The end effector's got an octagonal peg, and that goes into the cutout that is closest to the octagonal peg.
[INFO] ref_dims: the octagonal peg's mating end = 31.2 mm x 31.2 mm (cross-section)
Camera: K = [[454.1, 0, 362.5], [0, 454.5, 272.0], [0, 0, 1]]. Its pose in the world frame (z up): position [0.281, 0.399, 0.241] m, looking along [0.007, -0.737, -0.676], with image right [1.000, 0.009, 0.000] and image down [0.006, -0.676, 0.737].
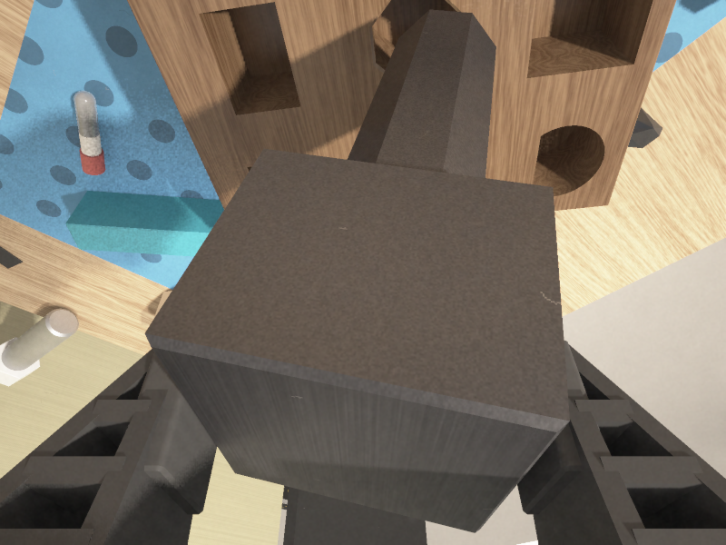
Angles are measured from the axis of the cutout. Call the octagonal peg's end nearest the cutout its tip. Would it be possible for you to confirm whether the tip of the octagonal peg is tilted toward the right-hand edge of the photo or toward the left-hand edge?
It is tilted toward the right-hand edge.

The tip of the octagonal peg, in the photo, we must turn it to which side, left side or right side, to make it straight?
left

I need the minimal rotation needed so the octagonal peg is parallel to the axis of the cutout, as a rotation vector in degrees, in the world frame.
[-2, 13, 0]

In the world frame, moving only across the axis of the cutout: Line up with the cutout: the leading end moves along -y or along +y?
-y

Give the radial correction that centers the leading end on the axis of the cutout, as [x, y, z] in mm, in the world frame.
[-7.1, -1.8, 0.0]
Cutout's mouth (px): [416, 40]
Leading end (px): [444, 62]
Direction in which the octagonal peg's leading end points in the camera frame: [0.22, -0.74, 0.64]
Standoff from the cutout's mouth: 23.3 mm
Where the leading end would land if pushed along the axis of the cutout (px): [436, 35]
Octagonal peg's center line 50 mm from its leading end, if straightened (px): [467, 145]
